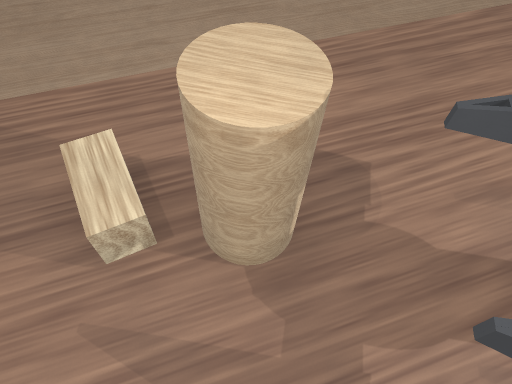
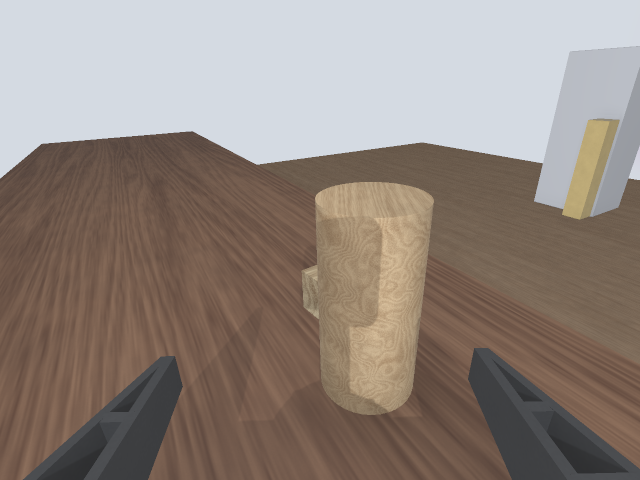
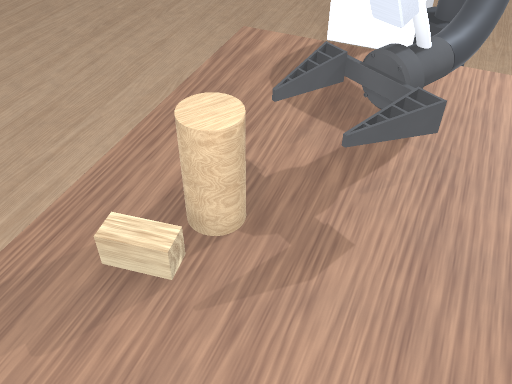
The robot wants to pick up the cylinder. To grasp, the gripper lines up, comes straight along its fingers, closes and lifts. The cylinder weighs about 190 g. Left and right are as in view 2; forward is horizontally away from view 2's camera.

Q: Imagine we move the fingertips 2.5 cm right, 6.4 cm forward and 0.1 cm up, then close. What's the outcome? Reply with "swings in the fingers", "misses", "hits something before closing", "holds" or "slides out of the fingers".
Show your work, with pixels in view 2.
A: Open fingertips: (280, 266) and (470, 261)
Their height above the table: 9.3 cm
Way in: clear.
The fingers overlap it by 0.7 cm from their tips.
They meet a corner or a slope.
That's too steep for friction to hold.
Answer: slides out of the fingers

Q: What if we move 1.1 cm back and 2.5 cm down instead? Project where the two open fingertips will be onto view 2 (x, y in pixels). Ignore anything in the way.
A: (181, 461) and (472, 453)
